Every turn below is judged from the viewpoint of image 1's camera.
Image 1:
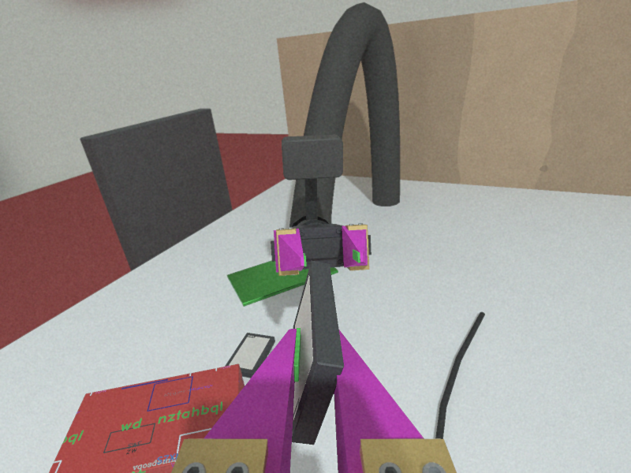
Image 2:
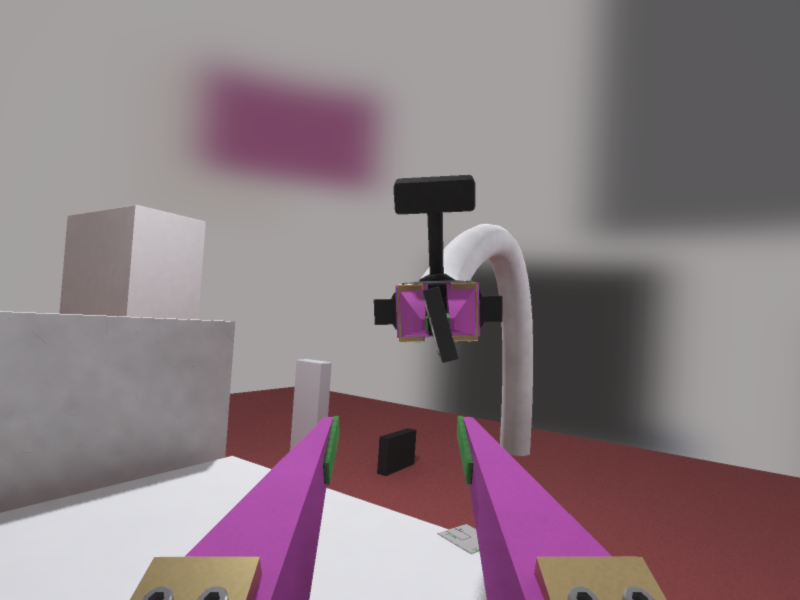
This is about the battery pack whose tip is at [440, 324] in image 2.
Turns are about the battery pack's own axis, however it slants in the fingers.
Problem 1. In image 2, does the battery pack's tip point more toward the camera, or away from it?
toward
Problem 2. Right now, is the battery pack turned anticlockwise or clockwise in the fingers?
clockwise
